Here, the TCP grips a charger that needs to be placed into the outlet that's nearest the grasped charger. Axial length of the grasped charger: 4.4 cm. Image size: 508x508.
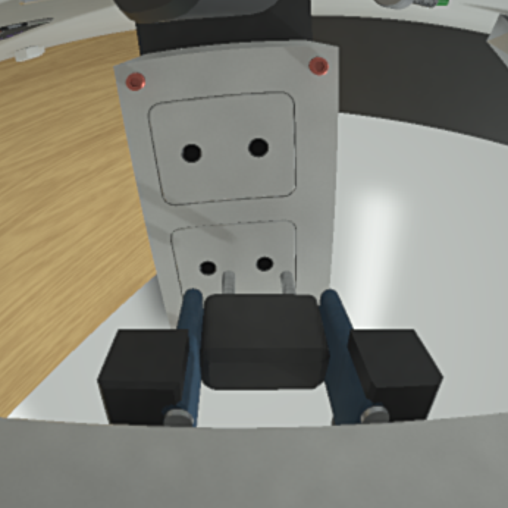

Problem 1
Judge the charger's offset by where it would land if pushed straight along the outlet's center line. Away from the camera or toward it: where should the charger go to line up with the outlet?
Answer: Toward it
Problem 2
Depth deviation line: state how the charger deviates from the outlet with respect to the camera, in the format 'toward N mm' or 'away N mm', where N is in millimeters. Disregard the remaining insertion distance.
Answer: away 2.0 mm
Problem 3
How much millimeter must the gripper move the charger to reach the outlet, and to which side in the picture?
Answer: 6.9 mm to the left
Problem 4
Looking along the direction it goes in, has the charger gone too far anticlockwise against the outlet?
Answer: No
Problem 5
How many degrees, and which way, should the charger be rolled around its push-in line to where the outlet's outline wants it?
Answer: 4.8° counterclockwise.
